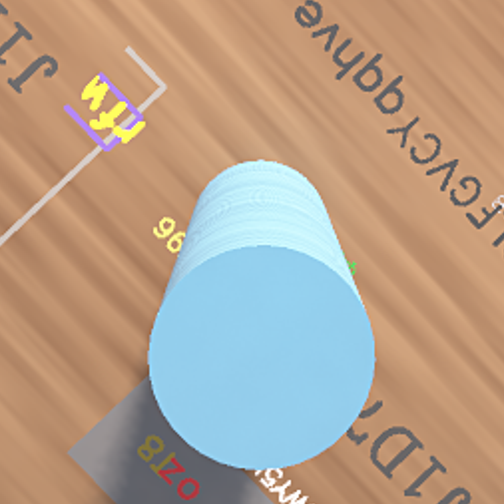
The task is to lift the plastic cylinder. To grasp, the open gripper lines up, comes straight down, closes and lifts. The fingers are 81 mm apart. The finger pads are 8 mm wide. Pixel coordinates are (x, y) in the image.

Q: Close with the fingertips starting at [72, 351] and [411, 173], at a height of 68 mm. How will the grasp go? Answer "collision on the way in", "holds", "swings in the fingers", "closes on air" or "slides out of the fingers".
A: holds
